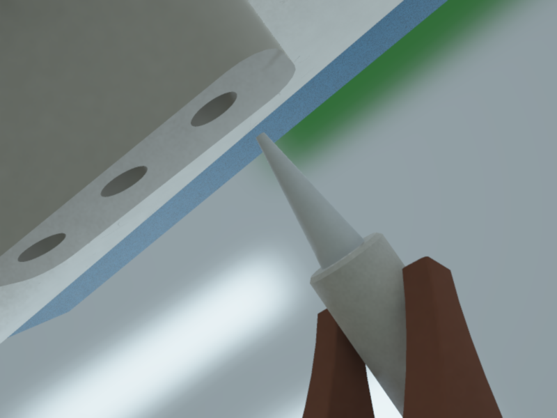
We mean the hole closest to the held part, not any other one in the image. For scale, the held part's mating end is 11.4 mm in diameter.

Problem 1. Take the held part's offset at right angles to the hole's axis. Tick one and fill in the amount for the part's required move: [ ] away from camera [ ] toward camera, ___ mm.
Toward camera, 6.3 mm
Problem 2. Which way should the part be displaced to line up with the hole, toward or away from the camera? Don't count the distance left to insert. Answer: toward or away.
toward
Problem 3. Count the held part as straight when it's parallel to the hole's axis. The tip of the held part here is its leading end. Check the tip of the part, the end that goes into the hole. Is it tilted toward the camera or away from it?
Toward the camera
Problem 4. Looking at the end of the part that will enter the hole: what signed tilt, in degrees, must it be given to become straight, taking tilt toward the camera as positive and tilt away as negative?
-3°
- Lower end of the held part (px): (260, 135)
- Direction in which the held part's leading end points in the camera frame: [-0.57, -0.82, 0.05]
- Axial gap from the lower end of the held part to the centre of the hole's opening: 8.8 mm
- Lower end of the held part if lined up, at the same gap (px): (237, 142)
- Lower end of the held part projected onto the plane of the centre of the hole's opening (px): (237, 103)
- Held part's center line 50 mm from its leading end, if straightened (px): (392, 323)
